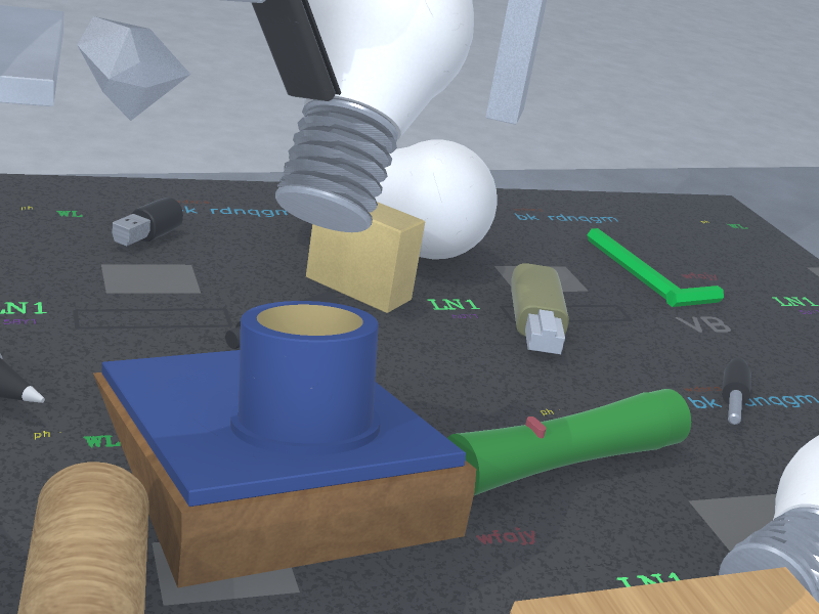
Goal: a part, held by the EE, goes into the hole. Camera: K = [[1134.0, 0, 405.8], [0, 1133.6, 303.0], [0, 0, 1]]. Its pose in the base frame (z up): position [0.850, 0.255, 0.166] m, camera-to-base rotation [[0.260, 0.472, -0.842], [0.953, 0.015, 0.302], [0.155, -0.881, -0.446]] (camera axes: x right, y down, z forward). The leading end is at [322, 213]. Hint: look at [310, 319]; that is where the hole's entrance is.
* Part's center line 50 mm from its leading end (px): [378, 38]
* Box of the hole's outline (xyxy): [256, 304, 362, 335]
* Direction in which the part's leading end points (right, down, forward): [-0.28, 0.93, -0.25]
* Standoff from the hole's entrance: 28 mm
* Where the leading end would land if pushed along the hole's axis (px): [317, 321]
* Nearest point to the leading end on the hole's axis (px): [314, 211]
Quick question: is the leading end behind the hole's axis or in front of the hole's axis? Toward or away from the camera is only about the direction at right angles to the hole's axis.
In front
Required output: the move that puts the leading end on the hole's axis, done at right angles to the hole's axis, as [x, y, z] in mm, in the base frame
[-1.9, -1.5, -0.5]
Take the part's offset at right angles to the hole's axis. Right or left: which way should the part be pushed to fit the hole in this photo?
It should be pushed to the left.
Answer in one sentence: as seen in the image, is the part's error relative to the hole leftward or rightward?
Its error is rightward.
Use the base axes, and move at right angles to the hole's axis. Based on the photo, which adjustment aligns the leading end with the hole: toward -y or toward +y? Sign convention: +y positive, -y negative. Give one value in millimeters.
-1
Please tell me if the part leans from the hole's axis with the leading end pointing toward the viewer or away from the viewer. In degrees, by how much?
Toward, 29°
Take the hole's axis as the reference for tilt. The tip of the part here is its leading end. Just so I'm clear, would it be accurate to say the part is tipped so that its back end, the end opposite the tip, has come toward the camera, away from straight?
No
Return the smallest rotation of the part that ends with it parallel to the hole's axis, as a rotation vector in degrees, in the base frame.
[21, 25, 5]
